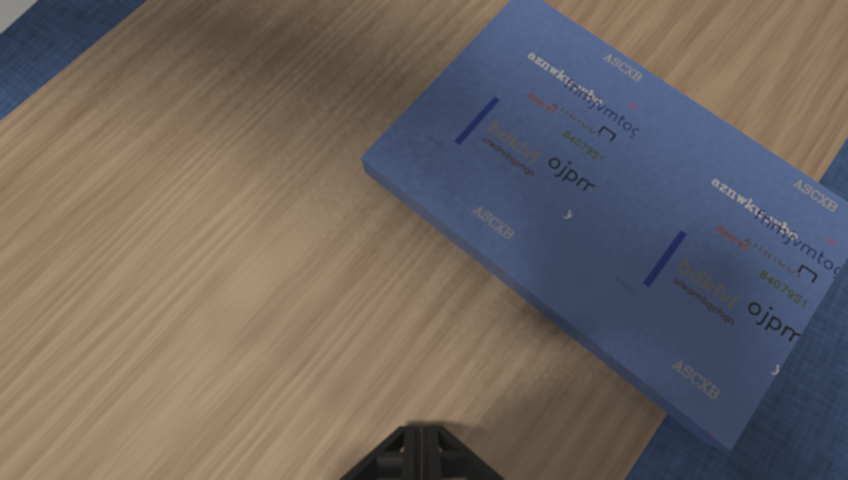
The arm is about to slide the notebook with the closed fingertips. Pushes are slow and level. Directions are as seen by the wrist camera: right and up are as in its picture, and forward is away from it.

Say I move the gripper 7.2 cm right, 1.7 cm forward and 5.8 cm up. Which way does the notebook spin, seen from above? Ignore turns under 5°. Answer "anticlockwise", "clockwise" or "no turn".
anticlockwise
